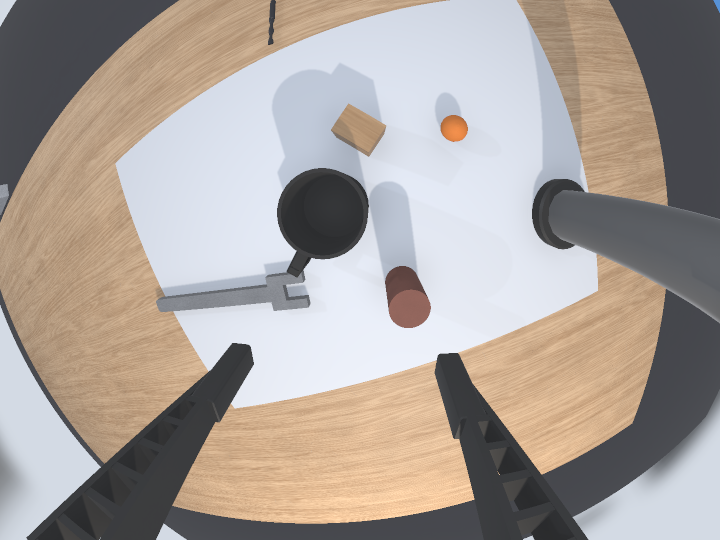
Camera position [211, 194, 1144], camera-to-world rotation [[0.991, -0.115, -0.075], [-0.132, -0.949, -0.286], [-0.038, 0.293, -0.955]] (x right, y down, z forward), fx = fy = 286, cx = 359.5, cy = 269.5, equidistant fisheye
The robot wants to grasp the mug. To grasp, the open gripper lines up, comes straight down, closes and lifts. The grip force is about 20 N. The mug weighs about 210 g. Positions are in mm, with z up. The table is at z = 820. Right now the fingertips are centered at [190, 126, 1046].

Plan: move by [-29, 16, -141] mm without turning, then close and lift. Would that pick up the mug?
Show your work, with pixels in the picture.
Open fingertips: [279, 252] and [367, 253]
Their height above the table: 85 mm
Way in: clear.
The fingers overlap it by 5 mm from their tips.
They meet a corner or a slope.
That's too steep for friction to hold.
Answer: No.
